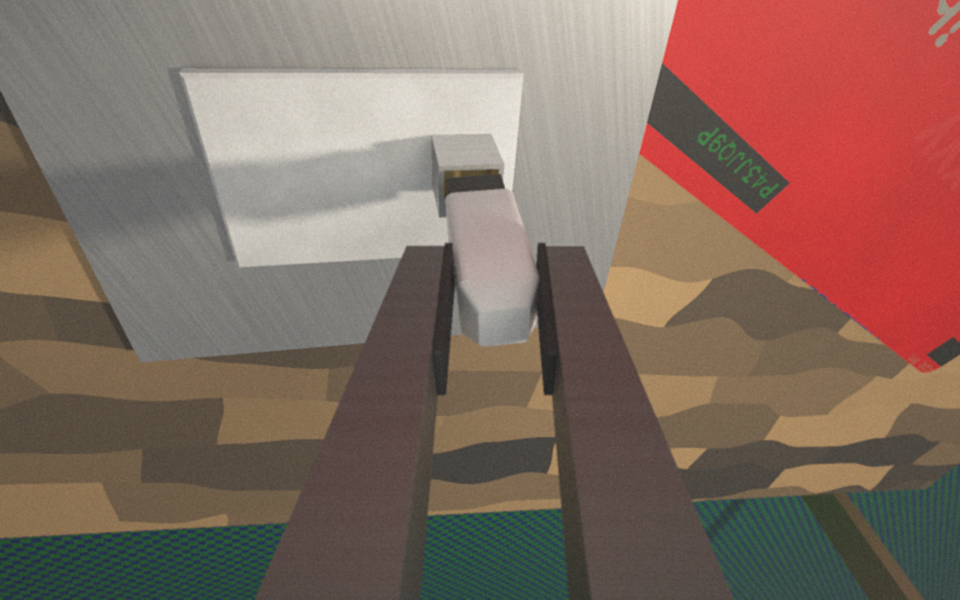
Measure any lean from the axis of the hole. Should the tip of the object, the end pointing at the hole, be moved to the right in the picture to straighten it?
No
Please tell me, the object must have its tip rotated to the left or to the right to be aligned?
To the left.
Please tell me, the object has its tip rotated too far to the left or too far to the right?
Too far to the right.
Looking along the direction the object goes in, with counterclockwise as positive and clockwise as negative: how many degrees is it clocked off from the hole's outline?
4°
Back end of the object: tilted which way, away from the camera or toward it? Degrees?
Away from the camera, 2°
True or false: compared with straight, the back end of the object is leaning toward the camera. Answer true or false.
false
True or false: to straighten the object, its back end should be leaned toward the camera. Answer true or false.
true
